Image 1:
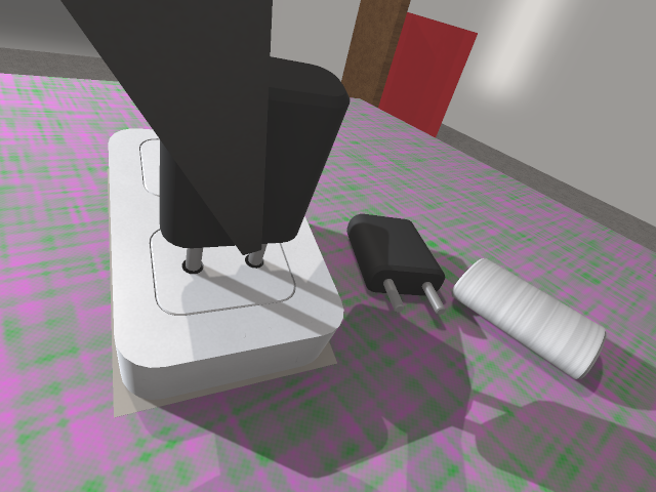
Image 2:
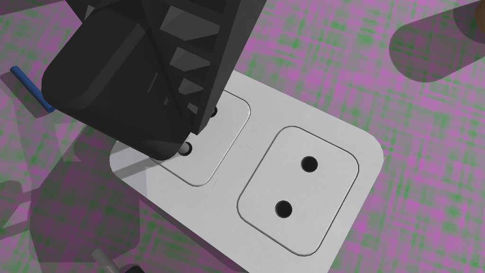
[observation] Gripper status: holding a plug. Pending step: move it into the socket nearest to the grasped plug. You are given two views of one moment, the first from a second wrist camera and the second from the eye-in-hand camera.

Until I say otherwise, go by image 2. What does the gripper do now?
It's lined up and straight, so push it straight in.
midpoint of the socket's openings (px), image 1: (224, 263)
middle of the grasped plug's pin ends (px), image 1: (225, 263)
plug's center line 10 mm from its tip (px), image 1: (229, 242)
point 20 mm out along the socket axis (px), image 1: (234, 218)
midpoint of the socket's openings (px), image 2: (197, 129)
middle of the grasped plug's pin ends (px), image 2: (197, 129)
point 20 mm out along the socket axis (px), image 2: (178, 110)
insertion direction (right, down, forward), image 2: [0.19, 0.31, 0.93]
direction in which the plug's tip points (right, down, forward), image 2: [0.20, 0.31, 0.93]
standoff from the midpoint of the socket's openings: 0.2 mm
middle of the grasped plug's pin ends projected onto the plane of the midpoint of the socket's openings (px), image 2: (197, 129)
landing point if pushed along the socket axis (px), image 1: (225, 263)
